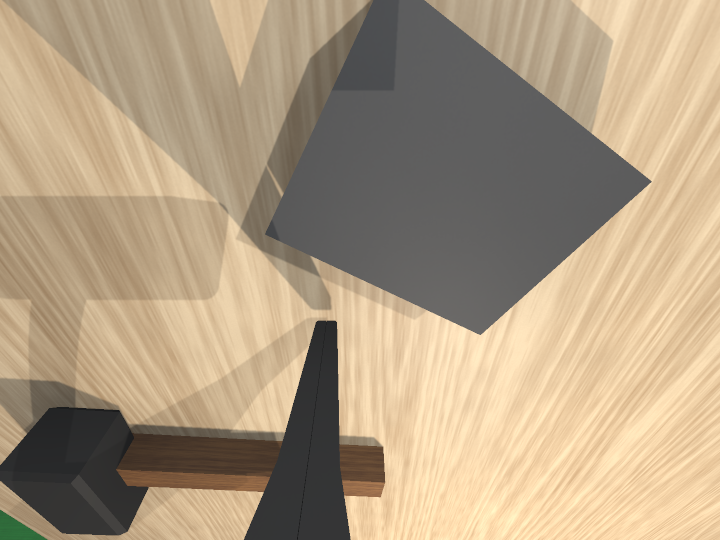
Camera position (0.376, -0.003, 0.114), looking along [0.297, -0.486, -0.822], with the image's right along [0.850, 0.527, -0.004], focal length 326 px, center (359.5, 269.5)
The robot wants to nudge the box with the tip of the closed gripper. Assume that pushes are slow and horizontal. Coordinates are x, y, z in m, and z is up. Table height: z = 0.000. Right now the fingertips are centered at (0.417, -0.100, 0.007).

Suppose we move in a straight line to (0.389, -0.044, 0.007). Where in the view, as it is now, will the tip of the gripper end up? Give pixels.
(330, 191)

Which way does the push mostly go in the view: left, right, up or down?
up

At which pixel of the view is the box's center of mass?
(437, 189)

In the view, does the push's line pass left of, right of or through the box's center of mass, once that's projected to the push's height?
Left of it

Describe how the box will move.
It slides, and turns clockwise by about 20° (seen from above).
